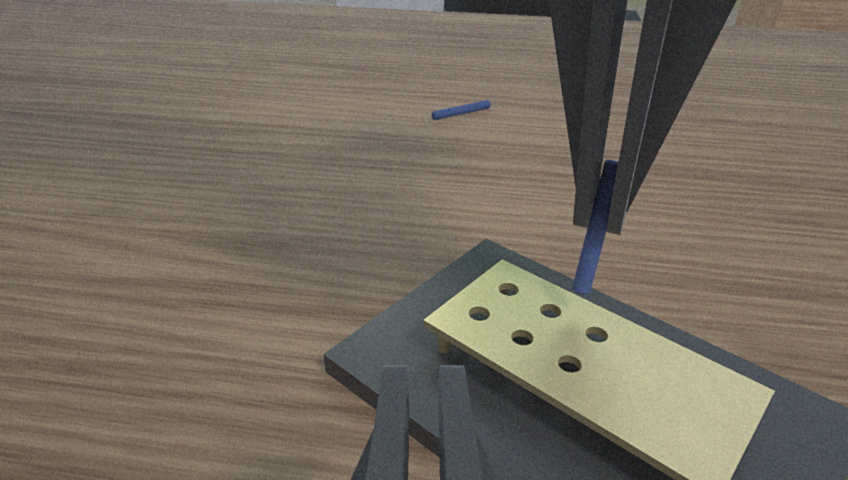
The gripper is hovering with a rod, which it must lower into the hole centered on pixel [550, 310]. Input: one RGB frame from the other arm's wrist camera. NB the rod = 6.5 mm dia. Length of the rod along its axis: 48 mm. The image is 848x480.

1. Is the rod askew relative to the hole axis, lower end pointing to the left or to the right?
Left

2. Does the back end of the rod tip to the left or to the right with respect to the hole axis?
Right

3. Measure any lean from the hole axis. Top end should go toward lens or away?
toward

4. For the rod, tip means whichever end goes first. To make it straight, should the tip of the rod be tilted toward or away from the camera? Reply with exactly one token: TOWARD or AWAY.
AWAY

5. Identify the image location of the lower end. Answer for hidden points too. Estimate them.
[580, 292]

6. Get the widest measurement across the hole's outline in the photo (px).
22

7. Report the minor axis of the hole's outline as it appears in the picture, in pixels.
14

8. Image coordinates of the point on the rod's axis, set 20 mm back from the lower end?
[594, 239]

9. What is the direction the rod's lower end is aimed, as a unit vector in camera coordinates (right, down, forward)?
[-0.18, 0.95, 0.23]

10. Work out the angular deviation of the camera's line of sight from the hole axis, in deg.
49.7

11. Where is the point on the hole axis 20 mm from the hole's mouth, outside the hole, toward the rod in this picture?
[557, 267]

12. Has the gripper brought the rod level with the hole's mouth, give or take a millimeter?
No

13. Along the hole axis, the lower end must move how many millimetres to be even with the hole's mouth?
10 mm

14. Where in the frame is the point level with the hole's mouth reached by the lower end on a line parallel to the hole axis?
[576, 313]

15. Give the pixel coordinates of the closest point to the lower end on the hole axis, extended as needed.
[554, 289]

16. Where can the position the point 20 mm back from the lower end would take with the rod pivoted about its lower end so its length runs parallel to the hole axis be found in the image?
[589, 247]
